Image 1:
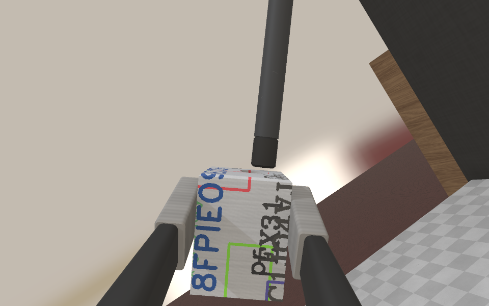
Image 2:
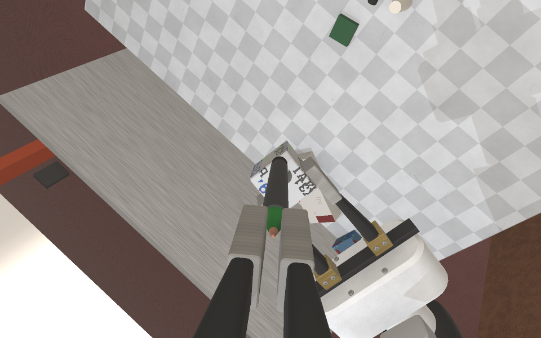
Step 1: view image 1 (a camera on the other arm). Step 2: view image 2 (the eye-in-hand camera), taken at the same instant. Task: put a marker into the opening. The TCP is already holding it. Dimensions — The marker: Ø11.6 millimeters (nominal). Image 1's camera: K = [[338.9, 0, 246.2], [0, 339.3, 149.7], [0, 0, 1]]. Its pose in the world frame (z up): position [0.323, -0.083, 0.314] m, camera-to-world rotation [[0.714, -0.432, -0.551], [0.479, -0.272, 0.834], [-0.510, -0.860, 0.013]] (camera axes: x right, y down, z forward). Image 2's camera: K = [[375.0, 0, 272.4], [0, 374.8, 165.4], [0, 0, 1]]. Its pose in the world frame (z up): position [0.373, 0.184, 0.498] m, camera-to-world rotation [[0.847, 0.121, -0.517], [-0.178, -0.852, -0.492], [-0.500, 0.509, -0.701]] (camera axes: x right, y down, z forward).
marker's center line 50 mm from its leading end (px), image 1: (274, 61)
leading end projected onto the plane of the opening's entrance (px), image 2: (279, 163)
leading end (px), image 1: (263, 167)
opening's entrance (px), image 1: (254, 171)
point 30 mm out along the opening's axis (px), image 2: (282, 188)
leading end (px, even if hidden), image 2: (279, 163)
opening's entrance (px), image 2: (282, 176)
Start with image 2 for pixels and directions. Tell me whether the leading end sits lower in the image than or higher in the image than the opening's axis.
higher
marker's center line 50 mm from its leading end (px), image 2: (278, 179)
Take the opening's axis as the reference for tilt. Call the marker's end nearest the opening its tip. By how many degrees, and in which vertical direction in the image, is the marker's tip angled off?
2.5° down
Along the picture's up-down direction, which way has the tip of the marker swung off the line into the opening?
Downward
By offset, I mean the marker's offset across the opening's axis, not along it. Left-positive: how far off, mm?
2.6 mm
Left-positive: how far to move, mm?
-2.6 mm
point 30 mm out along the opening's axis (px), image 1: (260, 103)
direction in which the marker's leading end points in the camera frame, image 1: [-0.11, 0.99, -0.01]
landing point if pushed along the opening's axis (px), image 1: (262, 170)
